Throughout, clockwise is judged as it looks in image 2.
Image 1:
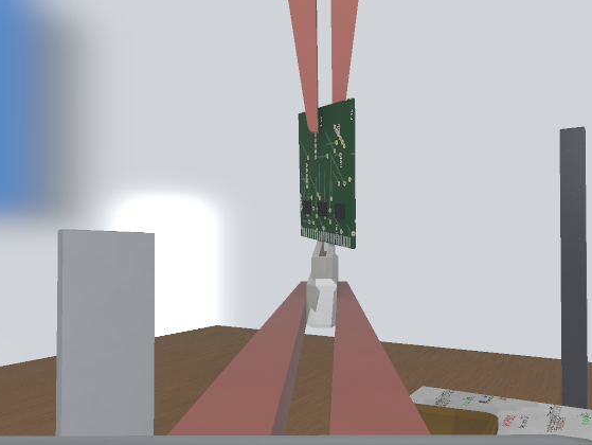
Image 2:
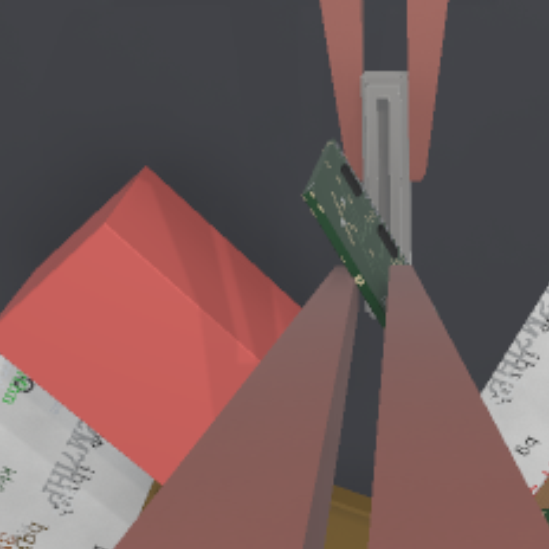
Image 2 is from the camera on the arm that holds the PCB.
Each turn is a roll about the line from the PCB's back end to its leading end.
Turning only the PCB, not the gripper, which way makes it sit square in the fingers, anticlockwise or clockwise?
clockwise
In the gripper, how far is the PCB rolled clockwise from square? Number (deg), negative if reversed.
-29
